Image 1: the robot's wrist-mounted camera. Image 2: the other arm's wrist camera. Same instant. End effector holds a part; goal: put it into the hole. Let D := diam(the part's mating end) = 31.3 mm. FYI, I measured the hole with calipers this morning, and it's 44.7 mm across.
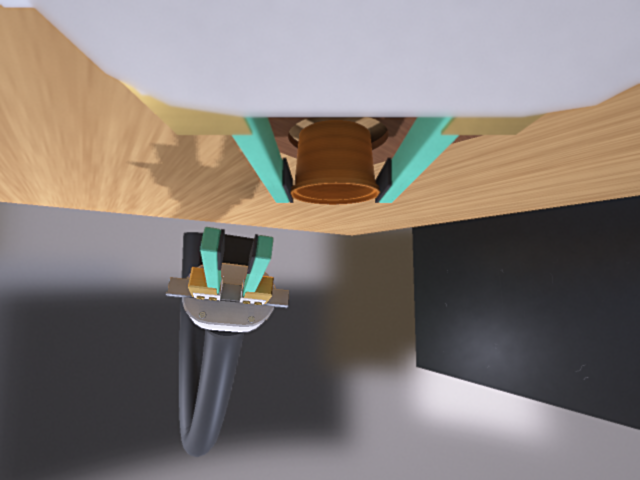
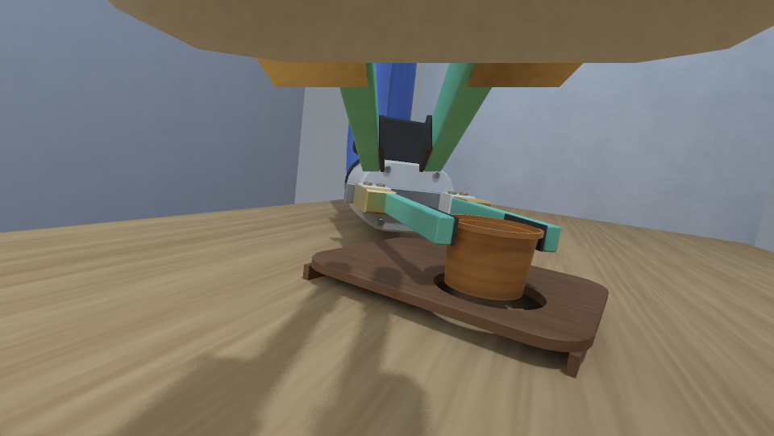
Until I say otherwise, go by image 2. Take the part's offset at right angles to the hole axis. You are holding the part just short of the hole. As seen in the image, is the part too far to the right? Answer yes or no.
No
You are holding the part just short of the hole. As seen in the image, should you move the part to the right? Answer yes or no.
Yes
